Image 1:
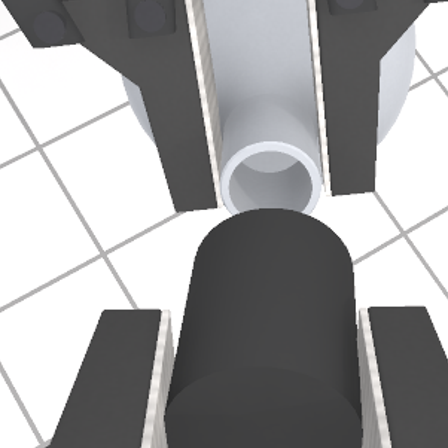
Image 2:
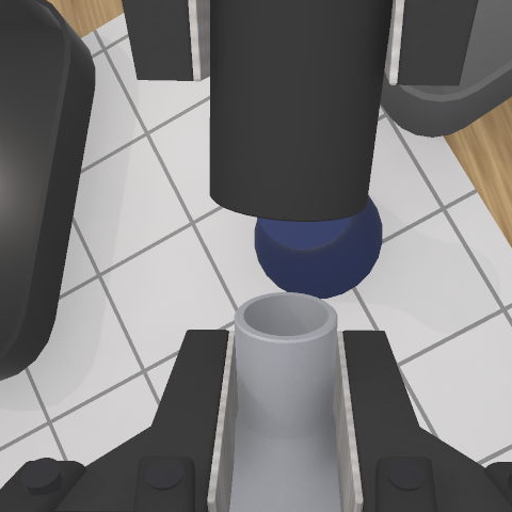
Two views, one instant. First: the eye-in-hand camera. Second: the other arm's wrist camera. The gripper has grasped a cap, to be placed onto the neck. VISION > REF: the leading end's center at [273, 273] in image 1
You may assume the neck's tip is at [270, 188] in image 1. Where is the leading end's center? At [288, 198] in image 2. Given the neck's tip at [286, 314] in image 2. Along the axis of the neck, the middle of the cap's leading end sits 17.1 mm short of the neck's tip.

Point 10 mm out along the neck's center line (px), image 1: [271, 222]
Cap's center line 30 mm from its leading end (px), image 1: [262, 435]
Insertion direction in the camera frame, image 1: [-0.02, -0.61, 0.79]
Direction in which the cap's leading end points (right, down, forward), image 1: [0.04, -0.64, 0.77]
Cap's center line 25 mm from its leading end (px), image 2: [301, 4]
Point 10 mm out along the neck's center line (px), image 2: [286, 254]
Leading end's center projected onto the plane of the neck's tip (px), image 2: [287, 302]
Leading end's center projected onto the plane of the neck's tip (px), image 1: [271, 211]
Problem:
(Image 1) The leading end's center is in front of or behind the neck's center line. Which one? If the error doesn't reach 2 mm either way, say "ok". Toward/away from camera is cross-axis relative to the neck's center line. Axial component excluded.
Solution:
Behind
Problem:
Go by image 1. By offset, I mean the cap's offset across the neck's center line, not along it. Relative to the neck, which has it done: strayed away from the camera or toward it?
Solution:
away
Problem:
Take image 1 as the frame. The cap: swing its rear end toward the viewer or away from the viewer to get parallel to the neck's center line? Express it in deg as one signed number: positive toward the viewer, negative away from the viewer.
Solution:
2
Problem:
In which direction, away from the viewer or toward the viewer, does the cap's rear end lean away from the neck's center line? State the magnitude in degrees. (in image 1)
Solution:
Away, 2°
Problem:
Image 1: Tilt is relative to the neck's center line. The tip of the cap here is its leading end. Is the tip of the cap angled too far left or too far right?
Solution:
Too far right
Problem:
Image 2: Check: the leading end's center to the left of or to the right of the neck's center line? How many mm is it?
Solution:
Right, 0.3 mm
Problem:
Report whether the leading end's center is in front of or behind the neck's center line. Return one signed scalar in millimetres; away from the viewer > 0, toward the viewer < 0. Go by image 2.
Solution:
4.2
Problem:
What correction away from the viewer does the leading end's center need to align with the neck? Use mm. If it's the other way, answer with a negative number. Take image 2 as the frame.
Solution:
-4.2
